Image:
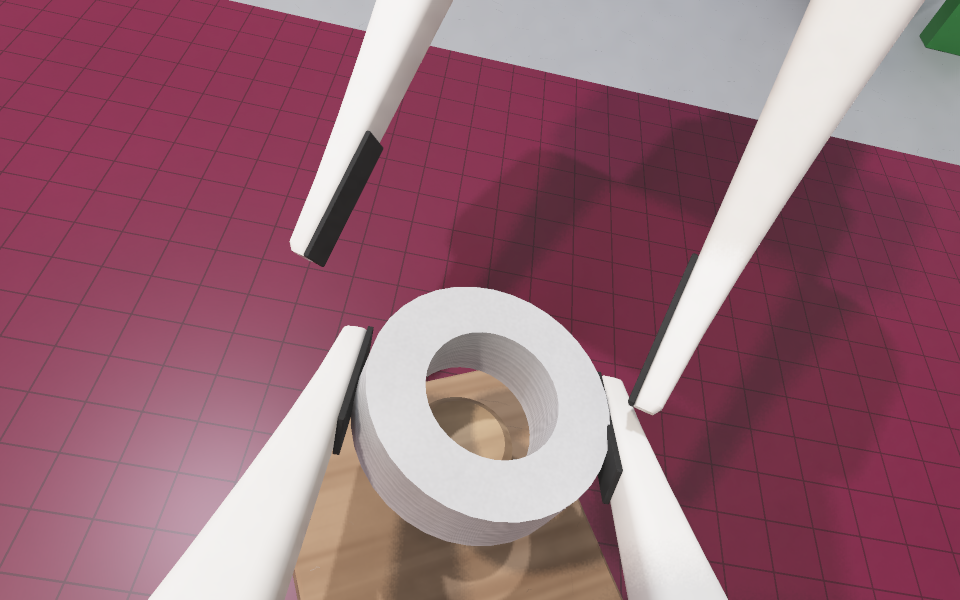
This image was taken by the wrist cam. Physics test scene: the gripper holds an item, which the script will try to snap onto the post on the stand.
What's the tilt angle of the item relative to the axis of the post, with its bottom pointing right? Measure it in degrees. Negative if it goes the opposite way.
-9
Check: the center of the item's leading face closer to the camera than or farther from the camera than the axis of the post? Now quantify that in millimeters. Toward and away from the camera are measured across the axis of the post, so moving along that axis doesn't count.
0 mm
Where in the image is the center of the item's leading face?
(469, 424)
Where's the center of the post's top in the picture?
(461, 439)
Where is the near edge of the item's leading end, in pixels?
(428, 534)
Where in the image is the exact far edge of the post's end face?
(475, 403)
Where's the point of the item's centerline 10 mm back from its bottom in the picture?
(486, 402)
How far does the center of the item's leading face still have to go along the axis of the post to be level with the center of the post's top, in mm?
7 mm
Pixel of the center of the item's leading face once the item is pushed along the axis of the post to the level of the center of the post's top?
(463, 440)
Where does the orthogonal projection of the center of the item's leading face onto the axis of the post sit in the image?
(467, 424)
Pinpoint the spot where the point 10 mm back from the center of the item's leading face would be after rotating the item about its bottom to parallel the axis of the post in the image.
(478, 399)
